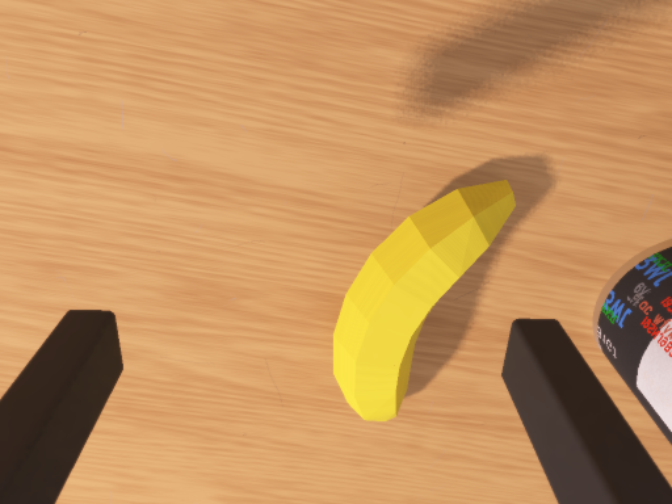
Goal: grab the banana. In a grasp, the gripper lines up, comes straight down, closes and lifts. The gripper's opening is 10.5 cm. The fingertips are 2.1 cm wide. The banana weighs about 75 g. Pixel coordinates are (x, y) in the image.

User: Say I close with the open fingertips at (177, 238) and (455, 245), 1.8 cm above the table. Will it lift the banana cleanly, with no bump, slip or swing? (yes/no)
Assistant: no
